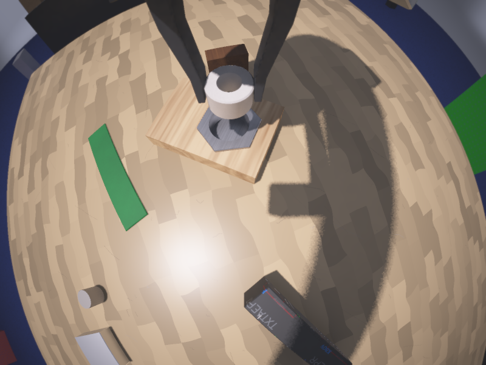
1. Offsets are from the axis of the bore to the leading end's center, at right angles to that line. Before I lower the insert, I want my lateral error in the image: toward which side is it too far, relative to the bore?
The right.

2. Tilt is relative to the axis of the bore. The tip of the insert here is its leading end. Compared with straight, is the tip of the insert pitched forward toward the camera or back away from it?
The tip is pitched back away from the camera.

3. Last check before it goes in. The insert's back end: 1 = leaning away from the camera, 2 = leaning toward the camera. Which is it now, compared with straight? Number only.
2
